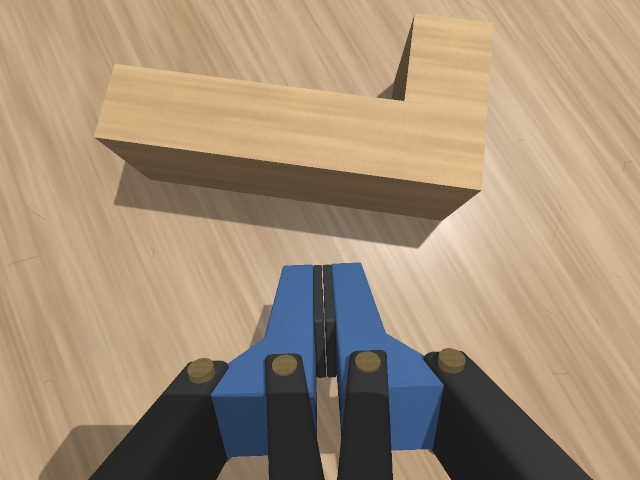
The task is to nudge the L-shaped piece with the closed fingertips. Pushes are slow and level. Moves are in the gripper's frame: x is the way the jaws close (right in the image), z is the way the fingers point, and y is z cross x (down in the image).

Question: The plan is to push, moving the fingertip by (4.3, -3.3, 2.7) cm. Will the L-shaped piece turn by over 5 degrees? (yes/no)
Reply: yes

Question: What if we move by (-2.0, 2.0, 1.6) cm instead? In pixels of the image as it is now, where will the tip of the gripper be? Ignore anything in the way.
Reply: (265, 313)

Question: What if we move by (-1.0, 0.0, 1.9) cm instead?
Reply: (293, 258)
